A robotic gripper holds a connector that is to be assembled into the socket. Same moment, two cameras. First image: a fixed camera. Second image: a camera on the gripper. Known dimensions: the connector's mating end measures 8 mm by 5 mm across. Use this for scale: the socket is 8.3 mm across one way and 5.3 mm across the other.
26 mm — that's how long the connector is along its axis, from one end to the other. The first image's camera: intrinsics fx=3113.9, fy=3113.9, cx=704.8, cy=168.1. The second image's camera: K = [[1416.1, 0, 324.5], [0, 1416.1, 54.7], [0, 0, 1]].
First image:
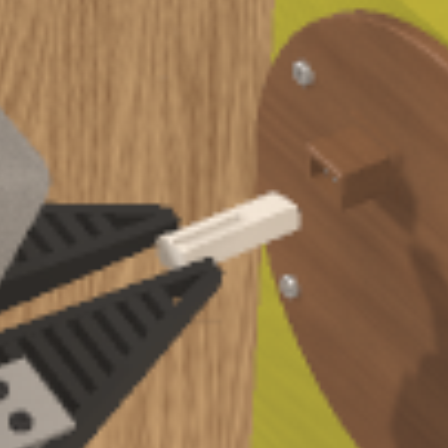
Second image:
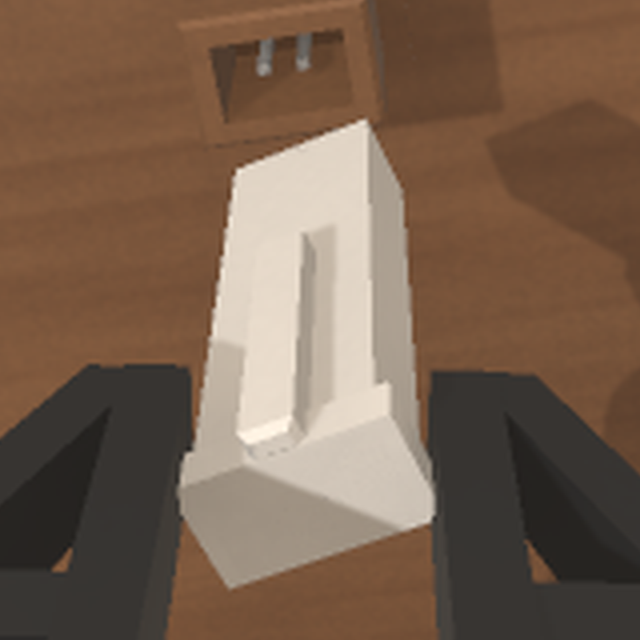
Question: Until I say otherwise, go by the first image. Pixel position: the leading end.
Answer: (288, 209)

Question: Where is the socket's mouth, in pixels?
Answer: (322, 178)

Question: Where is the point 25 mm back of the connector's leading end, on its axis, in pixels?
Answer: (177, 255)

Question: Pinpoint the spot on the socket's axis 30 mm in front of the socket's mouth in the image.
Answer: (191, 230)

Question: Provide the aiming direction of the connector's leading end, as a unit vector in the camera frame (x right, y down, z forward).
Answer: [0.75, -0.33, 0.57]

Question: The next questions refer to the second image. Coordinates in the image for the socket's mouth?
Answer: (282, 77)

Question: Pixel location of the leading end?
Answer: (319, 178)

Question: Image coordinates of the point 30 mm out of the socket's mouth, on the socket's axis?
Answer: (251, 370)

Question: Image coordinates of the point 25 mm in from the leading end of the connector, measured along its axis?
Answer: (307, 482)

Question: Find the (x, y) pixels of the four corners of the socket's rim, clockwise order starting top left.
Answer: (208, 47), (341, 28), (355, 105), (224, 124)

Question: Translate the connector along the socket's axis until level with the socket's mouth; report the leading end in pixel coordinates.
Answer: (322, 105)

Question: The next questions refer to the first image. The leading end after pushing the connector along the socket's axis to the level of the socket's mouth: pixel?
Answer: (328, 193)

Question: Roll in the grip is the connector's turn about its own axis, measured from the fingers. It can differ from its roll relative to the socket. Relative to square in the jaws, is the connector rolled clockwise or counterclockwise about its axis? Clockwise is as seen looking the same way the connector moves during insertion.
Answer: Counterclockwise

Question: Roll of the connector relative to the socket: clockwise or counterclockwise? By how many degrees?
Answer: Counterclockwise, 15°

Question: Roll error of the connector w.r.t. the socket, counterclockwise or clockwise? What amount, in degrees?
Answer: Counterclockwise, 15°

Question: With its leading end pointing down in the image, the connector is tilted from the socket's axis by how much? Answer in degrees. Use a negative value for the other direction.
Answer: 0
